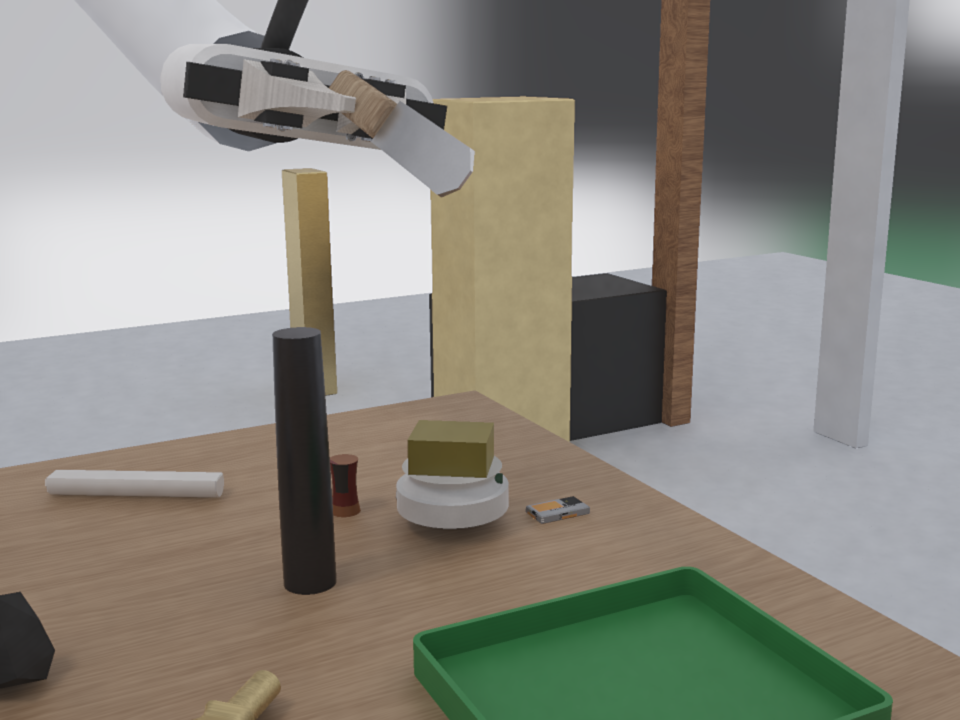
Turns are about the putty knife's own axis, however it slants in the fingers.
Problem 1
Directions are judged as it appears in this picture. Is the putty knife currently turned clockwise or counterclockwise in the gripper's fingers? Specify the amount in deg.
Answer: 25° clockwise

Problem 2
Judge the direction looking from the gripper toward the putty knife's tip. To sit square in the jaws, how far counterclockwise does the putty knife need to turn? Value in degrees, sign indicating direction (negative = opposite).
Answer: -25

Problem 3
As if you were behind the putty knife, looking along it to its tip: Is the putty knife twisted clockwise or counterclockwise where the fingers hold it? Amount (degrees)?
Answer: 25° counterclockwise

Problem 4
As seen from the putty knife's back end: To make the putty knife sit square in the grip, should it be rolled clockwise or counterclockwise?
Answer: clockwise
